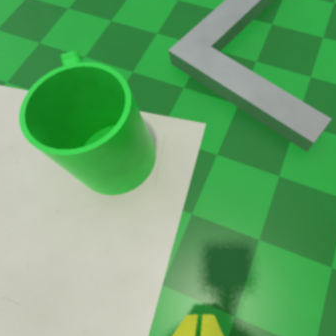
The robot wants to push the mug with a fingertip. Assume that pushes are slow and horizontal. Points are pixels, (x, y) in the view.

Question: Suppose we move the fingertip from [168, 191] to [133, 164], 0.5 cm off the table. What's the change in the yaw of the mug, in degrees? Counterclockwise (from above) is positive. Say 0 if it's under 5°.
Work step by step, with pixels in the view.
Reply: In the view, it goes mostly left.
The center of mass is at [100, 133]. Projected to the push's height, it's at [113, 149].
The push's line passes through the center of mass.
Pushing left, through the center of mass, slides it with almost no turn.
Answer: 0
